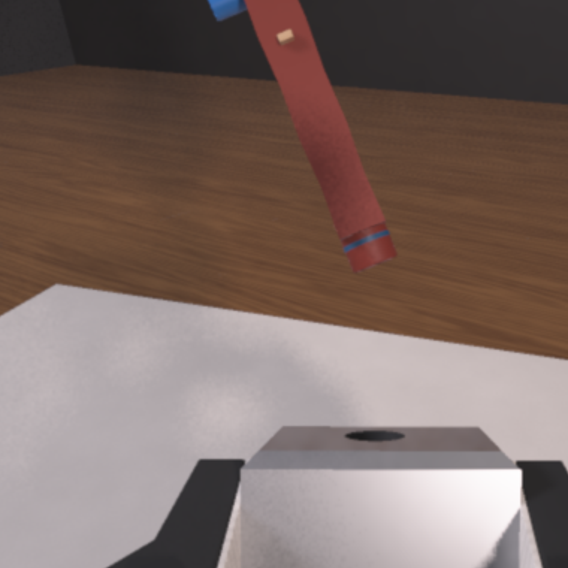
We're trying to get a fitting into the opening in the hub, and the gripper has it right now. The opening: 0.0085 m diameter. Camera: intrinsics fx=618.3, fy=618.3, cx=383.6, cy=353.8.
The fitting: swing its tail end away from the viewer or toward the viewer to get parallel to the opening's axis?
away

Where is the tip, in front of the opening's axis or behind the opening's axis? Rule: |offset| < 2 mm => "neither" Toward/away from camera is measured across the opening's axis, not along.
behind

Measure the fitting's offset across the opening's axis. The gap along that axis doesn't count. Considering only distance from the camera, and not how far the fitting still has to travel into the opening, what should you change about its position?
Move it closer to the camera

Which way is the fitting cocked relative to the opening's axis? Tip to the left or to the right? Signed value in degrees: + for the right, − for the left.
+22

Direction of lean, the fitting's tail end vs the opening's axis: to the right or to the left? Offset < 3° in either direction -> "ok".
left
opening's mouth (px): (374, 435)
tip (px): (375, 264)
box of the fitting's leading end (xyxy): [353, 255, 398, 273]
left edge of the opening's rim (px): (346, 435)
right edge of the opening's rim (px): (403, 435)
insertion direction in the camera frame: [-0.01, 1.00, 0.05]
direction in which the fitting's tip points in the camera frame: [0.37, 0.92, 0.10]
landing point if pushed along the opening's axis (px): (375, 430)
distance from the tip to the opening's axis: 4.9 mm
